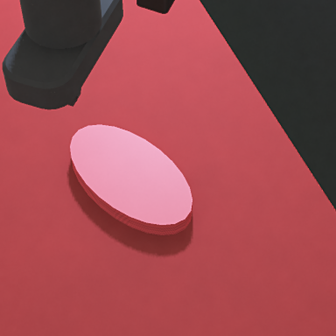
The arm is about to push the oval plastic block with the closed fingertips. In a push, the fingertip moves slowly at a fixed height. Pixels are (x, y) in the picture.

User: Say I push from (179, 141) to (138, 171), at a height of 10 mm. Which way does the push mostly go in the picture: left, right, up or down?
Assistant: left

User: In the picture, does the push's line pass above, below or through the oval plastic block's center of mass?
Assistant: Through it

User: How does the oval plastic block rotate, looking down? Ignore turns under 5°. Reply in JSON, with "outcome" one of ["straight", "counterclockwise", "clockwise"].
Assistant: {"outcome": "straight"}
